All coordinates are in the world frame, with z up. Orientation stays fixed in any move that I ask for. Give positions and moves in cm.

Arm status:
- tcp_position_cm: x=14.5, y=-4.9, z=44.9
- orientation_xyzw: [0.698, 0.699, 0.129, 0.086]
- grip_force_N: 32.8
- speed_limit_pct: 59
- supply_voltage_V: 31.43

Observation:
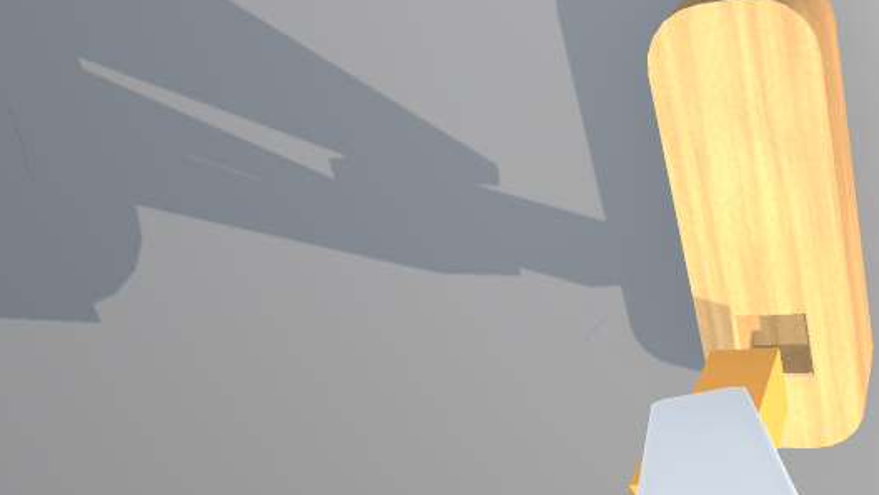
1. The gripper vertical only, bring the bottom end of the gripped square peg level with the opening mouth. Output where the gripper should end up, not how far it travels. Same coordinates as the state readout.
x=14.5, y=-4.9, z=44.2

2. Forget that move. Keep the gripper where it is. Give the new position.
x=14.5, y=-4.9, z=44.9
